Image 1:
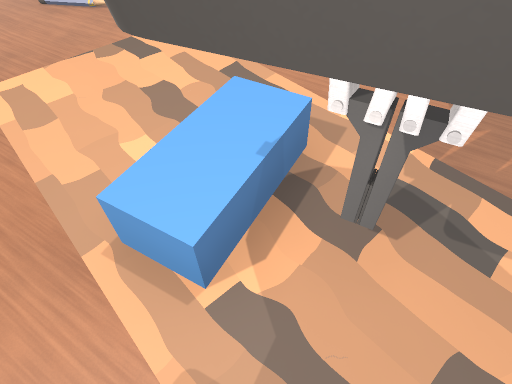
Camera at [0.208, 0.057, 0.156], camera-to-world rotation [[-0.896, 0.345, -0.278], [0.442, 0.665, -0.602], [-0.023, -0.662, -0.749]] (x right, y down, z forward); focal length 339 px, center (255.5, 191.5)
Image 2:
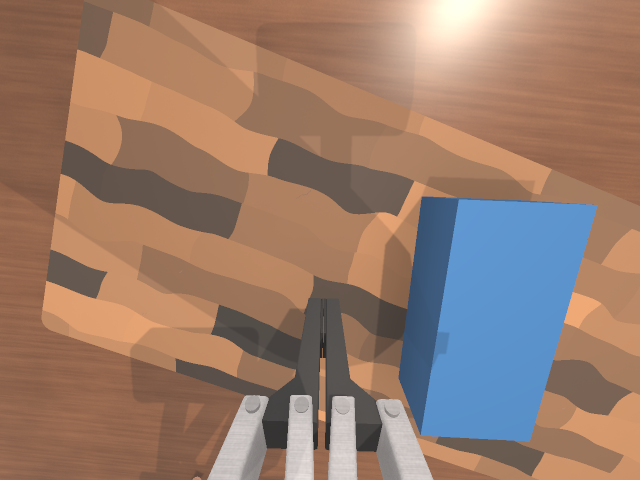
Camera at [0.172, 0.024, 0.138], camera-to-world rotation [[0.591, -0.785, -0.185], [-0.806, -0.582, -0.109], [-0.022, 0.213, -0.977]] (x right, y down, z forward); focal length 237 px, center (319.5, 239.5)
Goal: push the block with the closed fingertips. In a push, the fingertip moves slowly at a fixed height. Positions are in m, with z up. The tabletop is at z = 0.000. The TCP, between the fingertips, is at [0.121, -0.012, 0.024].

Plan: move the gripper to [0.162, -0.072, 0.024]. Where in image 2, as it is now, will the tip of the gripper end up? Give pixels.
[463, 316]

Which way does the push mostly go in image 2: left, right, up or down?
right

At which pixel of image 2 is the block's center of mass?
[473, 312]

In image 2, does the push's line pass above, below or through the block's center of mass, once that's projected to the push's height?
Through it

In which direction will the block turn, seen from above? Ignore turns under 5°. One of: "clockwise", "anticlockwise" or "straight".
straight
